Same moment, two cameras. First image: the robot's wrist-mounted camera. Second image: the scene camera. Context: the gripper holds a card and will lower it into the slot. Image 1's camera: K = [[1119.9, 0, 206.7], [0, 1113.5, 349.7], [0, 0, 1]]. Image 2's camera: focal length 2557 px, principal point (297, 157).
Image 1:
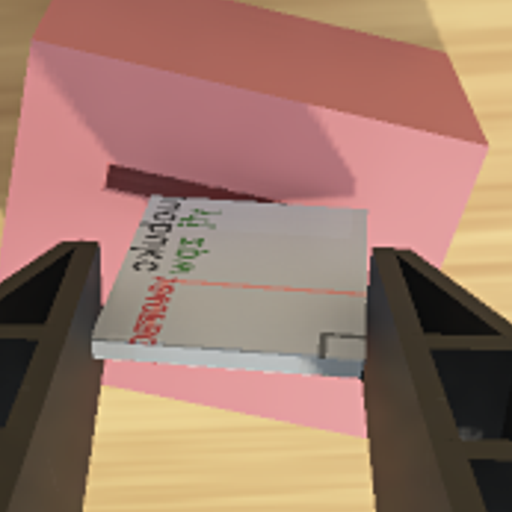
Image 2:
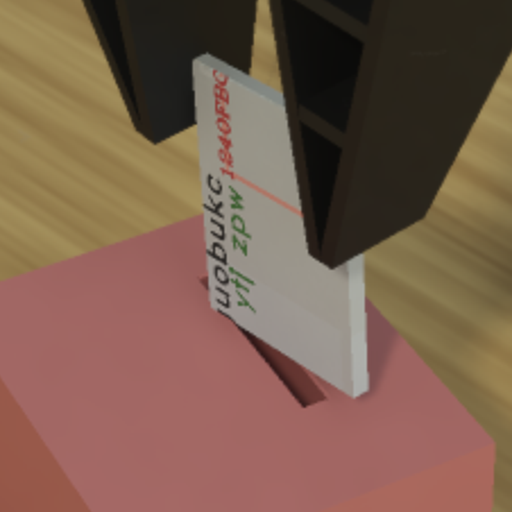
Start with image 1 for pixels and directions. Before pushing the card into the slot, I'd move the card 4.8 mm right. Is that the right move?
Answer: Not yet. That move goes the wrong way. Swing the card's back end 6° right and 2° farther from the camera, pivoting on its leading end. Twist it 13° clockwise, as seen from its back end. Move the card 4.8 mm left. Then guide it straight in.
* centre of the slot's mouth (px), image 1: (215, 201)
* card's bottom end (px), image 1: (258, 210)
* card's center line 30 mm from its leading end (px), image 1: (228, 347)
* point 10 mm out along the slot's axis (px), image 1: (213, 242)
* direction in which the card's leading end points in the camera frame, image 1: [0.13, -0.51, 0.85]
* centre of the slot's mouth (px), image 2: (261, 335)
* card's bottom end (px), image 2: (287, 348)
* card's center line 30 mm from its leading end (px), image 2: (273, 111)
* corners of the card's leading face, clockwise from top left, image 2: (210, 308), (225, 301), (368, 391), (353, 399)
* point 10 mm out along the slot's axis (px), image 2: (260, 265)
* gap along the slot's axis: 1.3 mm
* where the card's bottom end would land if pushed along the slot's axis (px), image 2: (287, 358)
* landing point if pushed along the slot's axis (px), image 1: (258, 205)
